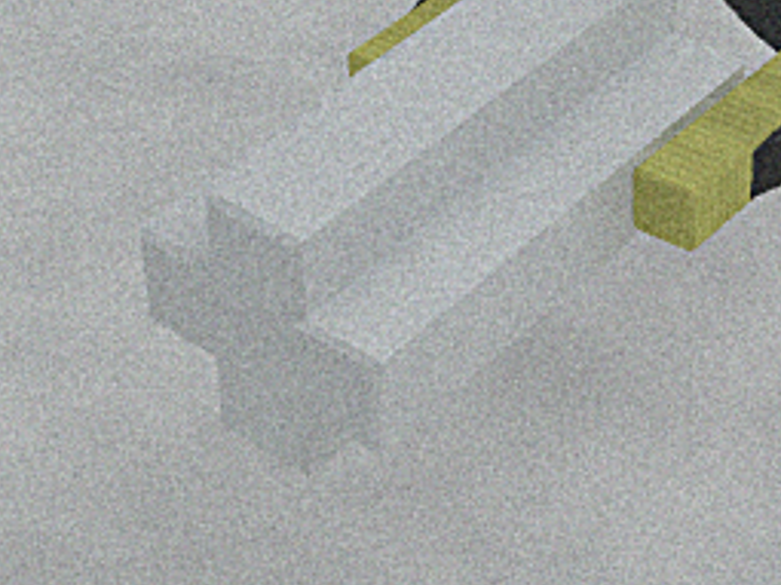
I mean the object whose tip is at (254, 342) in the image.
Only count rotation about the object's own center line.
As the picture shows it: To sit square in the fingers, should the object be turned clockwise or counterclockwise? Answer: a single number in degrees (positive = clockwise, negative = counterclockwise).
-6
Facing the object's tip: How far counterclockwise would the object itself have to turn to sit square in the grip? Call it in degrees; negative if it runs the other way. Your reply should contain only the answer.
6
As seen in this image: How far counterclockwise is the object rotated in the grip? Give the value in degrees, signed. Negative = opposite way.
-6
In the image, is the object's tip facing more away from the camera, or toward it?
toward
